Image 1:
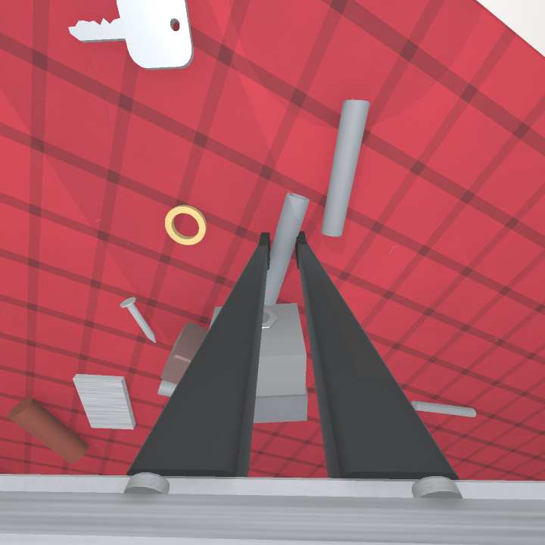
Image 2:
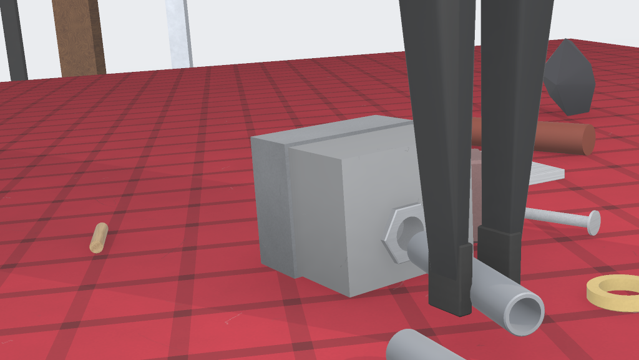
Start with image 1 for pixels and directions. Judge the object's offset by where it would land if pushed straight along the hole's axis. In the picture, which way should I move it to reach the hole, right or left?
left
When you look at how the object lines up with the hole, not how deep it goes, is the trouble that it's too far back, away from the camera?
Yes
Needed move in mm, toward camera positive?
1 mm
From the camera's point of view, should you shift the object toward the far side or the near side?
The near side
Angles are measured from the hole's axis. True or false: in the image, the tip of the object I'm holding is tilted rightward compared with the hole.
False
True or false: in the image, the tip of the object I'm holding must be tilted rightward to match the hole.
True
